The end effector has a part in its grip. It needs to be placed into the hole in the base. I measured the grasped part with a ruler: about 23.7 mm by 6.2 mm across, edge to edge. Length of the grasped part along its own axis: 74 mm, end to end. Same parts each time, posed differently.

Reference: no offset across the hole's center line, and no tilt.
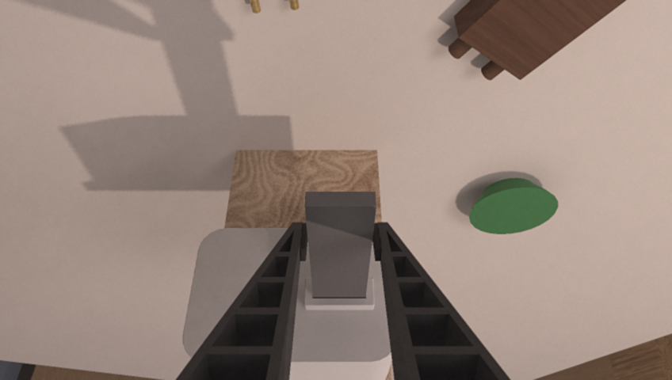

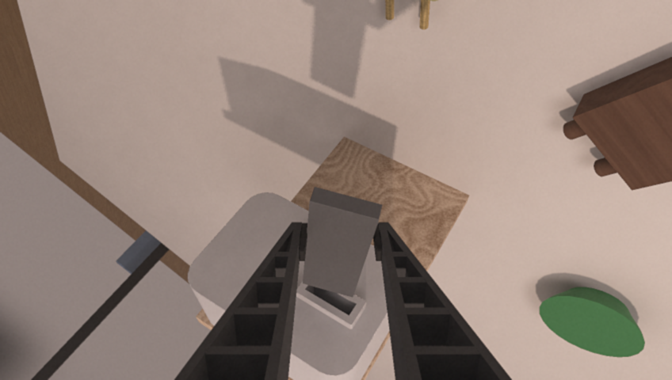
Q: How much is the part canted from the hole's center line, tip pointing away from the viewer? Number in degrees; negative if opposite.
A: 4

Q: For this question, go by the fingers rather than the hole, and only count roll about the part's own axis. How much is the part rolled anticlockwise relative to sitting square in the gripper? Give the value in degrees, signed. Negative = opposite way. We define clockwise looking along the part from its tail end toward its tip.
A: -14

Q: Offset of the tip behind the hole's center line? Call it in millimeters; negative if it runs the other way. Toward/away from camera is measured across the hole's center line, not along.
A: 3

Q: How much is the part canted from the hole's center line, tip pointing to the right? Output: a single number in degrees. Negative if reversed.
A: -5

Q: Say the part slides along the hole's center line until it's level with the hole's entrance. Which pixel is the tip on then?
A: [329, 290]

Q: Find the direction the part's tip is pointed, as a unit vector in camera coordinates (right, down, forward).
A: [-0.09, 0.53, 0.85]

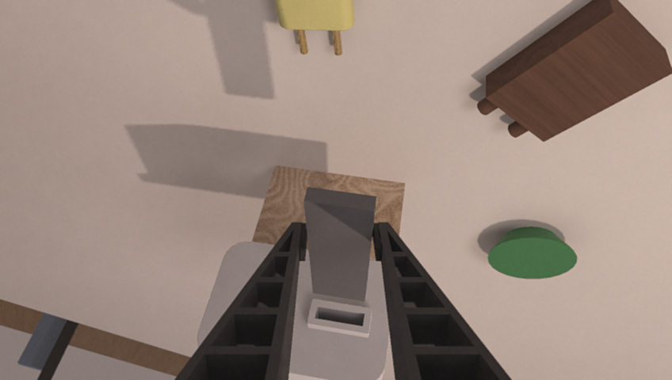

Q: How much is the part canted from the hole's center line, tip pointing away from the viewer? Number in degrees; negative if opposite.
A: 0

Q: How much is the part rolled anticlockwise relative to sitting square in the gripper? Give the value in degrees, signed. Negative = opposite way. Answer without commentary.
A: -10

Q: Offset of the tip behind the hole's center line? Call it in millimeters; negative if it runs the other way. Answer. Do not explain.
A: 0

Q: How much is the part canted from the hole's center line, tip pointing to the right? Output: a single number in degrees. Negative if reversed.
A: 0

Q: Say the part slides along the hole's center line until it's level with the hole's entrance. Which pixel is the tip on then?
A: [339, 315]

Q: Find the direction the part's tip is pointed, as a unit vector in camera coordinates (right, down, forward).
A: [0.00, 0.58, 0.81]

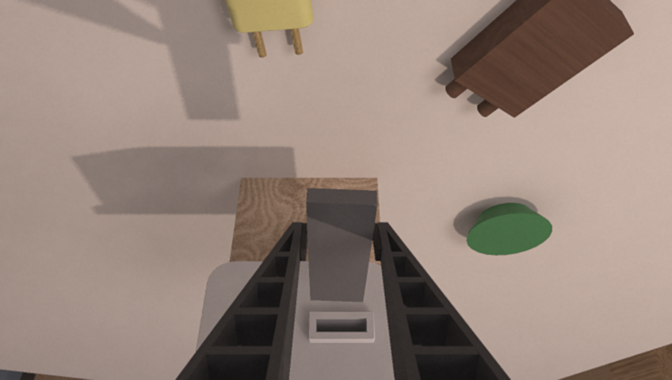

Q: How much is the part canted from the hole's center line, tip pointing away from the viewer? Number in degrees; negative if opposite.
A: -2

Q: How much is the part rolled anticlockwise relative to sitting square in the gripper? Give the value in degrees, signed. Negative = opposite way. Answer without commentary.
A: -2

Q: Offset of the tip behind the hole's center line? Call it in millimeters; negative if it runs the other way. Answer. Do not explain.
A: 6

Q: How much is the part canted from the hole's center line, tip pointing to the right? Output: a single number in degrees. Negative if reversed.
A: -1

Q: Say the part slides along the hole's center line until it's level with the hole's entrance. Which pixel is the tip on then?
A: [336, 313]

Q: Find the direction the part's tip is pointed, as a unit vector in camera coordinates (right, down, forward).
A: [-0.02, 0.61, 0.79]

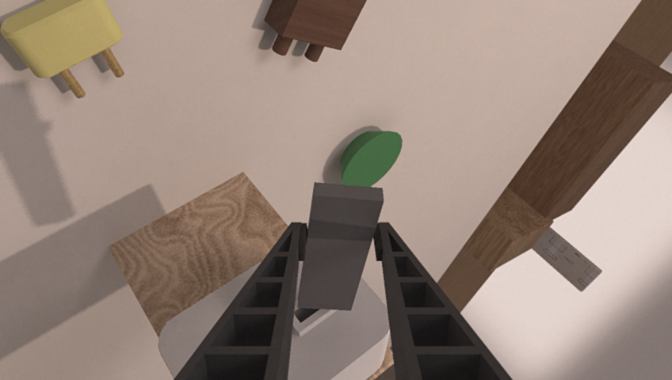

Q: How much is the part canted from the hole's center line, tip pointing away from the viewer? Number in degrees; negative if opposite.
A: -6

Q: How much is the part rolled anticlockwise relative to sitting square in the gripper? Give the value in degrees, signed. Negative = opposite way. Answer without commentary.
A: 0

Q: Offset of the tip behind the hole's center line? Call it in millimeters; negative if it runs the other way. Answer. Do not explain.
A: -4

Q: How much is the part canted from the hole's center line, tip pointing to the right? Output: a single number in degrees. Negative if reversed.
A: -8

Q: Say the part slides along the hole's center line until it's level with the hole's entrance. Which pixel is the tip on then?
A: [324, 310]

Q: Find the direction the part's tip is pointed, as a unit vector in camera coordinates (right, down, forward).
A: [-0.13, 0.68, 0.72]

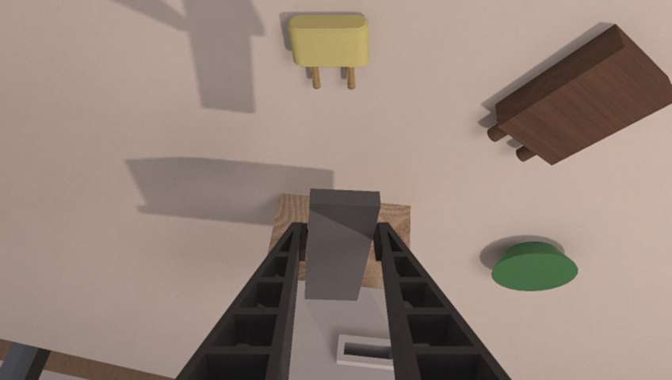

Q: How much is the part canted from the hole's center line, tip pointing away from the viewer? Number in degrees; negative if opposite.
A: -2

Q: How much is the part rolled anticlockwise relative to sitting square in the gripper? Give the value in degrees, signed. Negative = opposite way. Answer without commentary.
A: 0

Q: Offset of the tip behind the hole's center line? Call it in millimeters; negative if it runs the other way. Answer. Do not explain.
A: 9

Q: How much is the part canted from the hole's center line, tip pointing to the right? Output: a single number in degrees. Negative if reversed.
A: -3

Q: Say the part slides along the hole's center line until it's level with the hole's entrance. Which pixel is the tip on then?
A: [330, 326]

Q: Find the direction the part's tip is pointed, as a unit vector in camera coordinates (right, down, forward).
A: [-0.07, 0.61, 0.79]

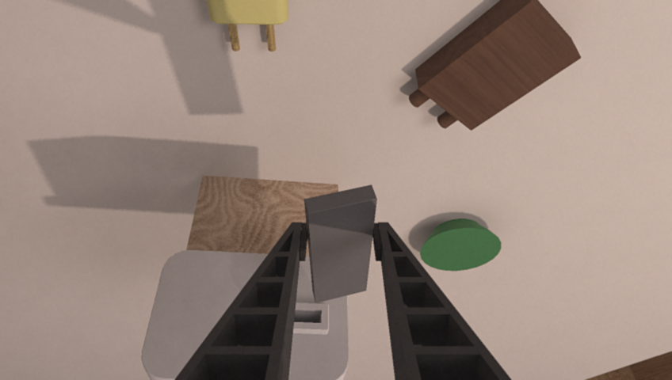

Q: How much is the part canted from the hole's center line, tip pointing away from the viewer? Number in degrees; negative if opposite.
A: 4

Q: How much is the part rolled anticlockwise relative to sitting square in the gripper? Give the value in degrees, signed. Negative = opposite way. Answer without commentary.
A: 15

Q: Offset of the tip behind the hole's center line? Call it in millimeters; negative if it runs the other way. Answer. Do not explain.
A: 5

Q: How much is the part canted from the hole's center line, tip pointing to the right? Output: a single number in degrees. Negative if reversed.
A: 6

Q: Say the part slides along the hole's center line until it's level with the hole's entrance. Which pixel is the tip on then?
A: [334, 312]

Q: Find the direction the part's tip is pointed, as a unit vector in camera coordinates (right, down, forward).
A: [0.00, 0.58, 0.81]

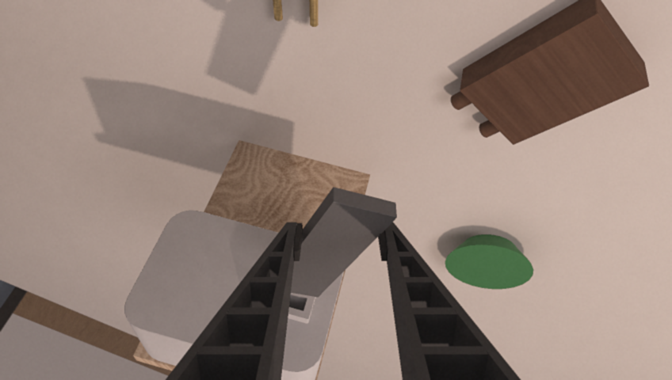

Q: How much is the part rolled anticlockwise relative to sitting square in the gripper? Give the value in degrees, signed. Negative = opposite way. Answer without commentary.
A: 0

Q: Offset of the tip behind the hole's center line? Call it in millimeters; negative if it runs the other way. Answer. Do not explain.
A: -1

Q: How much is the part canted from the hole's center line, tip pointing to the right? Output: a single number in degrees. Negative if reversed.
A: -17

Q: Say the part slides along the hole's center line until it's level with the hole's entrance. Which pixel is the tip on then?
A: [292, 301]

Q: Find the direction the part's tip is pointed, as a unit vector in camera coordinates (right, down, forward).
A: [-0.39, 0.53, 0.75]
